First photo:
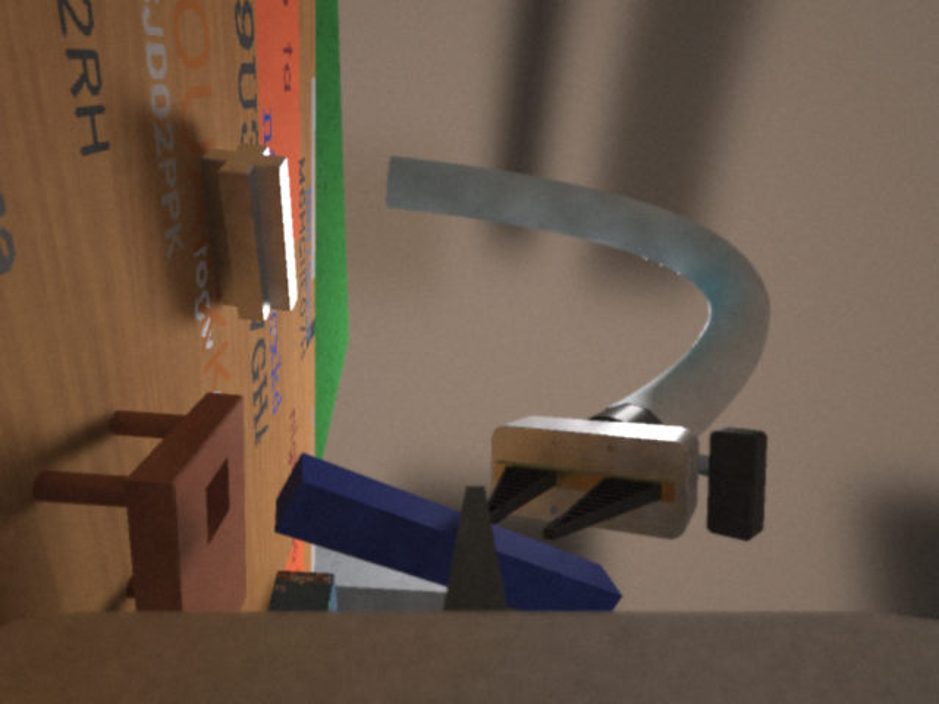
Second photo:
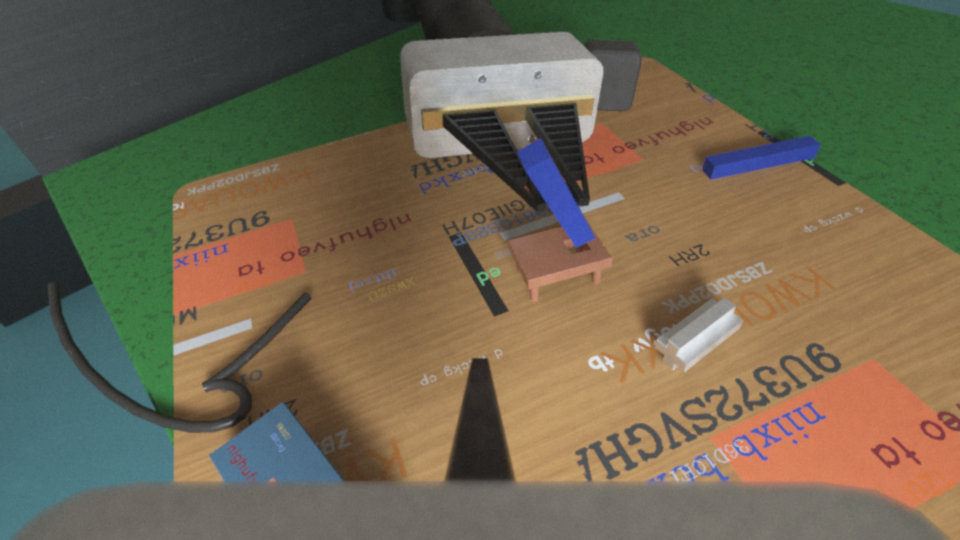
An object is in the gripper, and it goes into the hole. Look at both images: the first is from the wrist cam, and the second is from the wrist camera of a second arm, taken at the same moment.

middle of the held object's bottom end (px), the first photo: x=288, y=490
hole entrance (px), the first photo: x=218, y=499
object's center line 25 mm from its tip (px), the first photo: x=401, y=529
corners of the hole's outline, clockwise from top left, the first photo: x=228, y=455, x=229, y=509, x=208, y=546, x=205, y=488
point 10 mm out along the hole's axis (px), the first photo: x=273, y=503
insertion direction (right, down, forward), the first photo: [-0.99, -0.09, -0.08]
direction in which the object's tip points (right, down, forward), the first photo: [-0.83, -0.41, -0.39]
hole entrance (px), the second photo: x=577, y=245
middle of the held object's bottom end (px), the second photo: x=581, y=234
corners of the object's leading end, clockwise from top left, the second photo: x=568, y=231, x=587, y=221, x=595, y=238, x=576, y=247
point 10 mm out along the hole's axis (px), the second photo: x=578, y=232
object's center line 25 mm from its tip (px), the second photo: x=569, y=213
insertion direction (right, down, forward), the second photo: [0.08, 0.69, 0.72]
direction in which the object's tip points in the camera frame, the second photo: [0.42, 0.37, 0.83]
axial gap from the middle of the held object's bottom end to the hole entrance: 12 mm
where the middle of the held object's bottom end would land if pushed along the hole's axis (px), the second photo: x=580, y=249
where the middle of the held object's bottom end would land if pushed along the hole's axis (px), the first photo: x=226, y=486
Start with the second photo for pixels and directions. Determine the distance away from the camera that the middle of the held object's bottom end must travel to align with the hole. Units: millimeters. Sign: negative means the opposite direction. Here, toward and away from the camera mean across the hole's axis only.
4
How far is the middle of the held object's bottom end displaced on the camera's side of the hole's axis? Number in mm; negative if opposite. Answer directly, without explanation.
4
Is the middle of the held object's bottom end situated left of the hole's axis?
no
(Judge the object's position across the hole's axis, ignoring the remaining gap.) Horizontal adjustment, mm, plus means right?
-2 mm
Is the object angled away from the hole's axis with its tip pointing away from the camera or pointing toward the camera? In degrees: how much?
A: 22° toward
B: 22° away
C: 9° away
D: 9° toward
B
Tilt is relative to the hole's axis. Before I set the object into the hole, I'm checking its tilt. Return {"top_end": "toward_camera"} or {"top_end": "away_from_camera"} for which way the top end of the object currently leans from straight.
{"top_end": "toward_camera"}
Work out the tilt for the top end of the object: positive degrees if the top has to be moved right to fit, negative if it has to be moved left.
+17°
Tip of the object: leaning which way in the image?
Right
